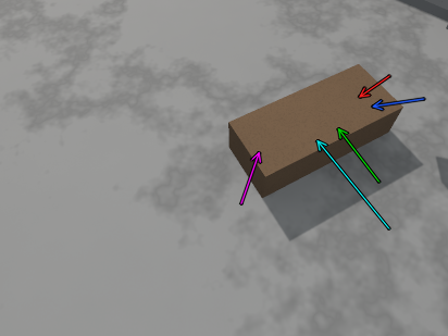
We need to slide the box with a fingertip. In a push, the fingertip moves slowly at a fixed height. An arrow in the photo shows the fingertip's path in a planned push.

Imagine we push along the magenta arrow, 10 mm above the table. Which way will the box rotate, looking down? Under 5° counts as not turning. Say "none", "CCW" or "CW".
CW
